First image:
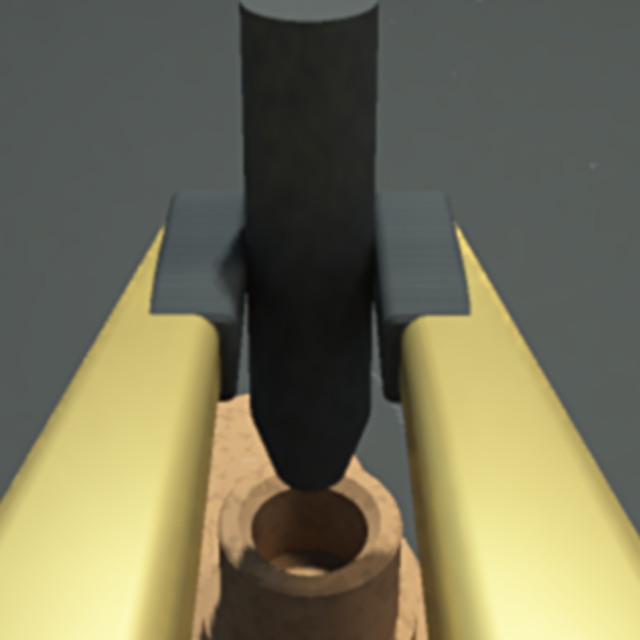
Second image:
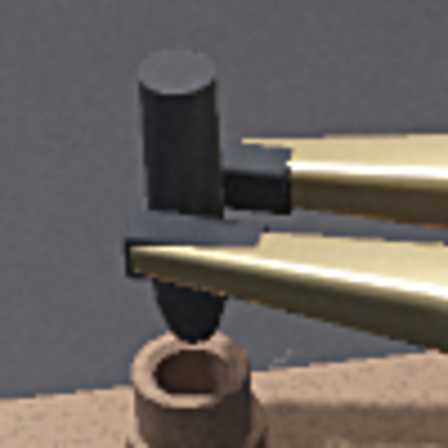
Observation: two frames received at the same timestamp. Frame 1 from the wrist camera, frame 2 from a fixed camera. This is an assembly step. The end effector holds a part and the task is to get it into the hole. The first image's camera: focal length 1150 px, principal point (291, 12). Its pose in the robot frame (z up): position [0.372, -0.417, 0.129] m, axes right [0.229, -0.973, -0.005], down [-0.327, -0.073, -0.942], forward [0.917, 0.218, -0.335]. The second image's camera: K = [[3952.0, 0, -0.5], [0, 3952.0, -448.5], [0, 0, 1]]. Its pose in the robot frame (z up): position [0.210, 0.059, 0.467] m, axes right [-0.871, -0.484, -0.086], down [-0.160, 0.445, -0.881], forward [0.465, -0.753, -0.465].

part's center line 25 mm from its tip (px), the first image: (309, 261)
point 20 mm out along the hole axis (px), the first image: (309, 365)
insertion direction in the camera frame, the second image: [0.09, 0.88, 0.47]
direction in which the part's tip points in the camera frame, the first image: [0.01, 0.94, 0.35]
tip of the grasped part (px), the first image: (310, 465)
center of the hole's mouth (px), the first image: (309, 518)
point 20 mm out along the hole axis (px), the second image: (183, 272)
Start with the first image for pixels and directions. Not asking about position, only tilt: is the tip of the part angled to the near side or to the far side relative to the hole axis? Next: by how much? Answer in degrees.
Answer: 1° to the far side
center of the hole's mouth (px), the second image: (190, 367)
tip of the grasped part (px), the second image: (194, 328)
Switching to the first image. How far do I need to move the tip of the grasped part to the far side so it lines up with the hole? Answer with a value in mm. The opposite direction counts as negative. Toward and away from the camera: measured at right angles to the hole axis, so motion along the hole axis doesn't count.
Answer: 1.1
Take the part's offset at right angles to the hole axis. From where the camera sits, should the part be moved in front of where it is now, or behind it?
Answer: behind
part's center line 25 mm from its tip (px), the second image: (185, 209)
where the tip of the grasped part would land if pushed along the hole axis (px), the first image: (310, 526)
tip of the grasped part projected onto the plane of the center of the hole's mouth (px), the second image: (197, 367)
